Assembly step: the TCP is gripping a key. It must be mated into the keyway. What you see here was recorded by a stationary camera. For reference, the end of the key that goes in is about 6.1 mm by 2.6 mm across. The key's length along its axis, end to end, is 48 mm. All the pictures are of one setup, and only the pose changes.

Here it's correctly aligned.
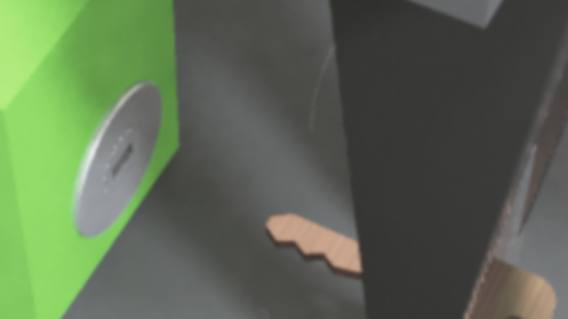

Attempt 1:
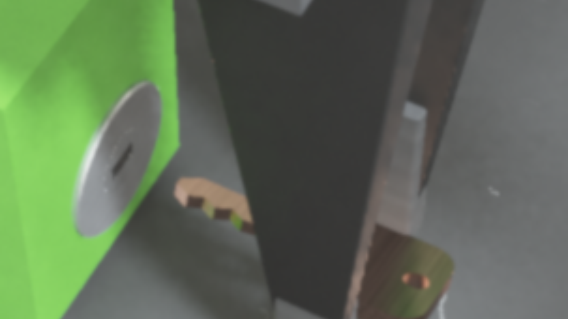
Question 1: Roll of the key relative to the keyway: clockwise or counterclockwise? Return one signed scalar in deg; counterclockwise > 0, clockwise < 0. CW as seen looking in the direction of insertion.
-19.4

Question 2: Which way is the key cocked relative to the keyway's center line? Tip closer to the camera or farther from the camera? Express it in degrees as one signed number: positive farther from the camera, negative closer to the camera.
0.0

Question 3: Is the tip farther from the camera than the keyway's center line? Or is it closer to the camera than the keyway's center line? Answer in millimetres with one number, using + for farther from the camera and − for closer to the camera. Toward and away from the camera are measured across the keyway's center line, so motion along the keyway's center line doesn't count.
-0.2

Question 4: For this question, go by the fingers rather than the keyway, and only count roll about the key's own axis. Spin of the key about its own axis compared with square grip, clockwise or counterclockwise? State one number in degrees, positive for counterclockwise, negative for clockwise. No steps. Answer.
-22.0
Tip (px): (178, 186)
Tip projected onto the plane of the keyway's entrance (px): (121, 161)
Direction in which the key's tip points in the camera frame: [-0.86, -0.36, 0.35]

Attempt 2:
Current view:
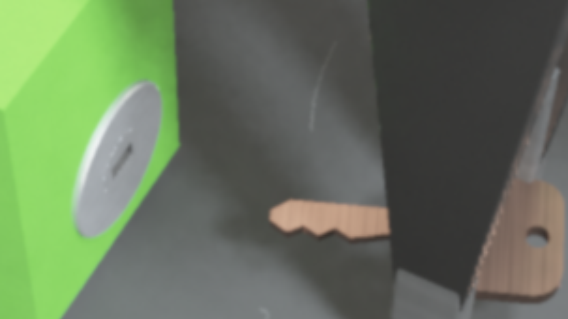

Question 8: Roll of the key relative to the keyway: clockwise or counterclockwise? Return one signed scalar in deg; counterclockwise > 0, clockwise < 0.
+8.7

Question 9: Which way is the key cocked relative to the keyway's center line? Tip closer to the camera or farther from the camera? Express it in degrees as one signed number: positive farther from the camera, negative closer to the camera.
-10.6

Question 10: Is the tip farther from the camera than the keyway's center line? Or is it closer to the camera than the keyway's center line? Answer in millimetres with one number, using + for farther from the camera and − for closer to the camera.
+0.6

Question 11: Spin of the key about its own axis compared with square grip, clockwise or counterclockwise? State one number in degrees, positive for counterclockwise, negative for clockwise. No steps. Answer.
+8.9
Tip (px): (270, 218)
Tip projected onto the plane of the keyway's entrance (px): (125, 155)
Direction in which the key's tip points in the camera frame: [-0.99, -0.08, 0.15]

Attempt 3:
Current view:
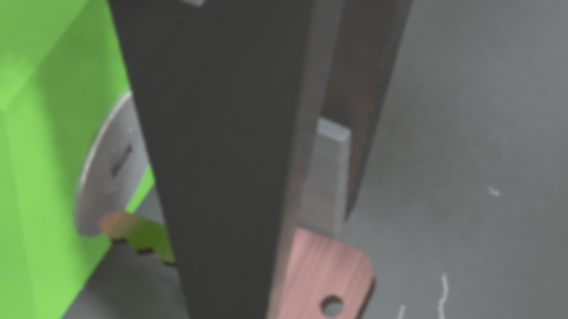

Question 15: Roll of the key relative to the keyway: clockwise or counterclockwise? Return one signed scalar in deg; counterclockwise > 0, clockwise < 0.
+15.4

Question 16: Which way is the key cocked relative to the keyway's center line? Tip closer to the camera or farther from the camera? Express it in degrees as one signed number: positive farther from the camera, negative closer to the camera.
+5.5

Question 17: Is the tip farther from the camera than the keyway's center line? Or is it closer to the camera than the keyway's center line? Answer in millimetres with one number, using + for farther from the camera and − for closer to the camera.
-2.6

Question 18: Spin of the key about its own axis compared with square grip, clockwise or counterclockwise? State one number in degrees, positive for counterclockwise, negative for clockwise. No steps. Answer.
+15.4
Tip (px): (102, 222)
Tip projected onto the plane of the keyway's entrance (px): (91, 217)
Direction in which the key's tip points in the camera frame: [-0.85, -0.29, 0.43]

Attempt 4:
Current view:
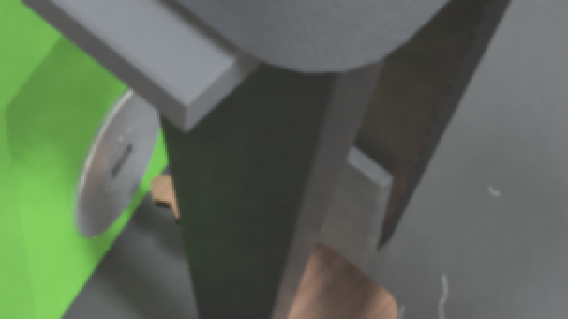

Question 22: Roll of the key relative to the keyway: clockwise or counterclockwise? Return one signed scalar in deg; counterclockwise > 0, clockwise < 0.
+3.9

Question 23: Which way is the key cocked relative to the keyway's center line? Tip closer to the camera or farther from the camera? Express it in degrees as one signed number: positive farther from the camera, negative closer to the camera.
+1.8

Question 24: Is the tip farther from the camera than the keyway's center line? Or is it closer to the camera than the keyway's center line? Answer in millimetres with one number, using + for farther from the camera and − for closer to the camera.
+2.9

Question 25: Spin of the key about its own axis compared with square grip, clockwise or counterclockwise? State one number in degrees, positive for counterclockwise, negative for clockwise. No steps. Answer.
0.0
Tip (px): (153, 181)
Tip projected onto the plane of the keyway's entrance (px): (124, 169)
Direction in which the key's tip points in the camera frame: [-0.73, -0.58, 0.37]

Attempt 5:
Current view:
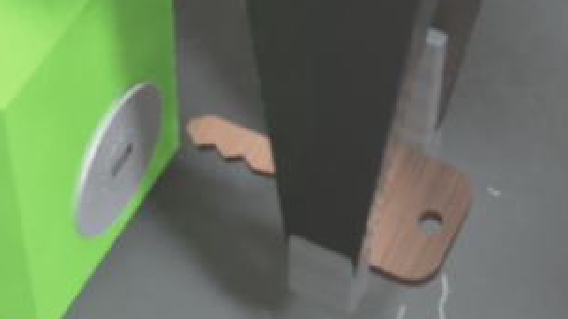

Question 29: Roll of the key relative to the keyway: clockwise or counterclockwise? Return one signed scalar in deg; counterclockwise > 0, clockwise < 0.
+11.7

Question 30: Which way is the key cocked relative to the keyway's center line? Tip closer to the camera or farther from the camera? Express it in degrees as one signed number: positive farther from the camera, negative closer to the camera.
-0.5

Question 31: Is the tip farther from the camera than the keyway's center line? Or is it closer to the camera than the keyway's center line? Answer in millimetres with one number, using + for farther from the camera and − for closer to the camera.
-5.2

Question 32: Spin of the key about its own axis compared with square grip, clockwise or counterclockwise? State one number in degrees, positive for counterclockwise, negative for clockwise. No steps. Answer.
+11.7
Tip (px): (189, 127)
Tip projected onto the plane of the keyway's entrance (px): (134, 104)
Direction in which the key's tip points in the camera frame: [-0.87, -0.36, 0.34]

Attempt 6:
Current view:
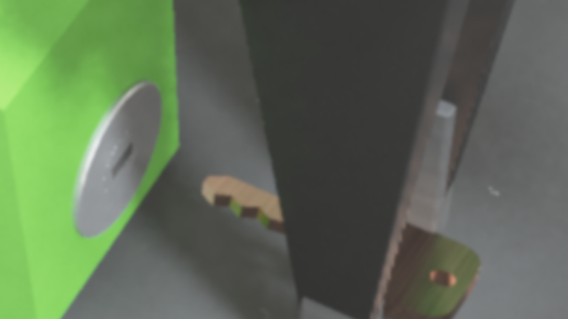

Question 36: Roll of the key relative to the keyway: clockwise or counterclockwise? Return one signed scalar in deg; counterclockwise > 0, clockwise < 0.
-18.4

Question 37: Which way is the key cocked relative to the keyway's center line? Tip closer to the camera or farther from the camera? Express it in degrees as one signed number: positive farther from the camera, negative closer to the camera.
0.0

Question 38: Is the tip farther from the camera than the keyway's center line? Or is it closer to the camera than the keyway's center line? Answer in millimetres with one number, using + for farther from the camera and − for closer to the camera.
+3.4

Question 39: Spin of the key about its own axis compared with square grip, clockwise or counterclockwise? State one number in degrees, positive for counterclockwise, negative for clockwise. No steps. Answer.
-19.8
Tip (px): (205, 184)
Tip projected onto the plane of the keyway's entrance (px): (132, 152)
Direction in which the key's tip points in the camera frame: [-0.86, -0.36, 0.35]

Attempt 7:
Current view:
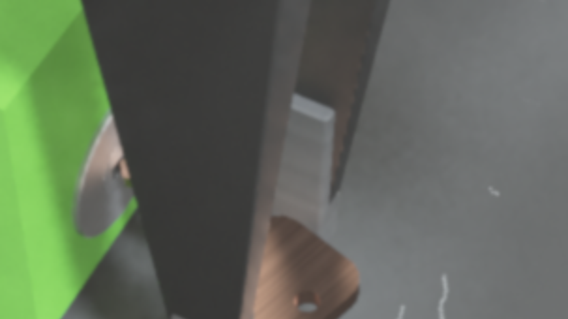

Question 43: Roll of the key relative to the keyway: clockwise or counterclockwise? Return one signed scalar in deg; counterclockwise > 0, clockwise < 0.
0.0

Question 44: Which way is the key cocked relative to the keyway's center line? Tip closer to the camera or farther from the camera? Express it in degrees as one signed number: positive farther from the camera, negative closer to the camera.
+12.9

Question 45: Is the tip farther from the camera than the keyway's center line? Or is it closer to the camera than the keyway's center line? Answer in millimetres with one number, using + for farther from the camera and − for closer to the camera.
+0.2

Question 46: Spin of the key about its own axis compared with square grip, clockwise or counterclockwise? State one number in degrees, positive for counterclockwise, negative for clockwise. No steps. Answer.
-0.6
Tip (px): (124, 163)
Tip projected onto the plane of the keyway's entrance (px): (121, 162)
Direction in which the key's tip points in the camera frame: [-0.67, -0.51, 0.54]
